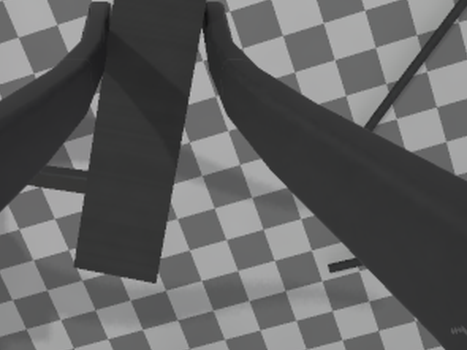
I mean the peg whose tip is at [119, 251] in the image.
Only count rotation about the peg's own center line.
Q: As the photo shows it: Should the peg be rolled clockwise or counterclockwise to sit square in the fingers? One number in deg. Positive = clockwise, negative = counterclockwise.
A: -5
